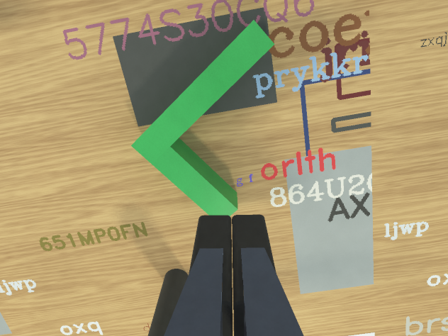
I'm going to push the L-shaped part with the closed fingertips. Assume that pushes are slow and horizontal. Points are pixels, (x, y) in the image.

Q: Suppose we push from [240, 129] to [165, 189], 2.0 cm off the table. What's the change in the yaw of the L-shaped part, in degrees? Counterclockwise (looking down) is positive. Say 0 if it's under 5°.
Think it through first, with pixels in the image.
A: In the image, it goes mostly left.
The center of mass is at [199, 128].
The push's line passes below the center of mass.
Pushing left, below the center of mass, turns it clockwise.
Answer: -17
